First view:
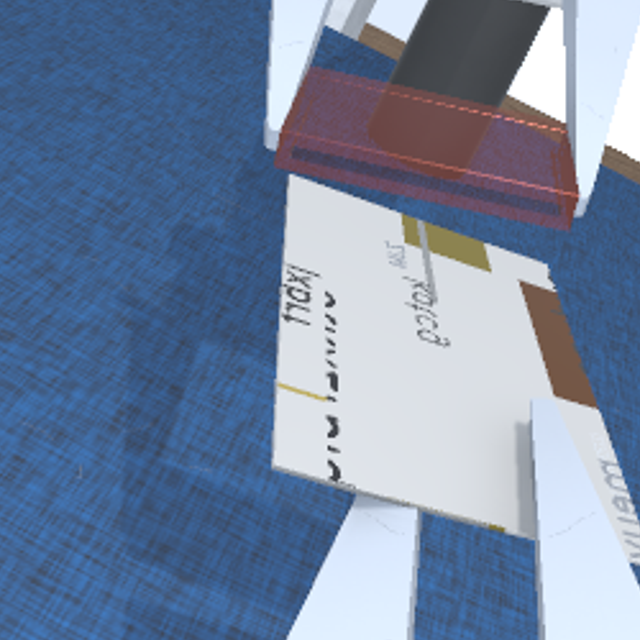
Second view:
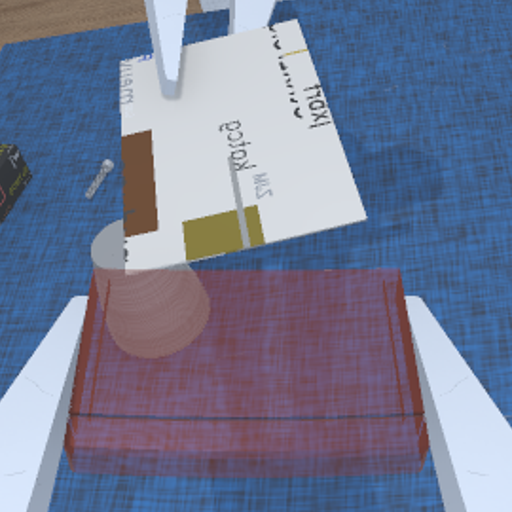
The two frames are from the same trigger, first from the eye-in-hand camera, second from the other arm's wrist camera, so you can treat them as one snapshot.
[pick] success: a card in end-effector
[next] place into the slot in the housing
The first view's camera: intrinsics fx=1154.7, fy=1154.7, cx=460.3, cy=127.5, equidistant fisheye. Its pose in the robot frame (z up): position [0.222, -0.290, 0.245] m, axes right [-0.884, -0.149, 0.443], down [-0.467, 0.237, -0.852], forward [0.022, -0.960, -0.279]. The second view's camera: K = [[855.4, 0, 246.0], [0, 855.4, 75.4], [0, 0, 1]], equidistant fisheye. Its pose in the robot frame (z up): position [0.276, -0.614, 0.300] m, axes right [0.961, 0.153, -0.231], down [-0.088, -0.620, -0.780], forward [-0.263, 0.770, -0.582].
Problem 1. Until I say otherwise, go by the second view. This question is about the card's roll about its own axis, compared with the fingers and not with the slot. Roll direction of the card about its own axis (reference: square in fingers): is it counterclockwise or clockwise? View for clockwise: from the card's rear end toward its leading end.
Clockwise

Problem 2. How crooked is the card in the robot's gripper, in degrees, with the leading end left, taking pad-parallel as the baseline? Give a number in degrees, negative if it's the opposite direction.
-7

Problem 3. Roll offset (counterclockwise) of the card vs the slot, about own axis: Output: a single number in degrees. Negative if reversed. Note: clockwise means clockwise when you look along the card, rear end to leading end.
-11

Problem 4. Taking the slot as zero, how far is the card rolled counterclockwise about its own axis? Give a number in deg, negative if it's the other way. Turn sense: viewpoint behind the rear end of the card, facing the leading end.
-11

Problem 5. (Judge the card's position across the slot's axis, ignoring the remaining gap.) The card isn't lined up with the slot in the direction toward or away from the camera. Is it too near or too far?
Too far

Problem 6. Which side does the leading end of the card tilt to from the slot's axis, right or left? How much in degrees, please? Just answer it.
Right, 7 deg

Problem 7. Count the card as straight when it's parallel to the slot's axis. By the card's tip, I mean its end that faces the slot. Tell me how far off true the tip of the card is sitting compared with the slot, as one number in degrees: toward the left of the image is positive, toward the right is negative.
-7°

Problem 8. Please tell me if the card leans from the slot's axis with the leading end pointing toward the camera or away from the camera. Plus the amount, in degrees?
0 deg
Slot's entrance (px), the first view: x=426, y=182
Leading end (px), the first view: x=420, y=222
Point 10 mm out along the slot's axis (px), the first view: x=424, y=202
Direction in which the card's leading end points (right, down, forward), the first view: [-0.11, -0.38, 0.92]
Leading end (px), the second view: x=245, y=248
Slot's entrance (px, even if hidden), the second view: x=246, y=283
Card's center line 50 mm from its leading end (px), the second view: x=221, y=112
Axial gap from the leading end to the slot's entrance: 12.7 mm
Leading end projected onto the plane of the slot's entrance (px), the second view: x=245, y=292
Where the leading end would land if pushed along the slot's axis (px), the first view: x=423, y=195

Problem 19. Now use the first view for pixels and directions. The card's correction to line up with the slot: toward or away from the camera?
Toward
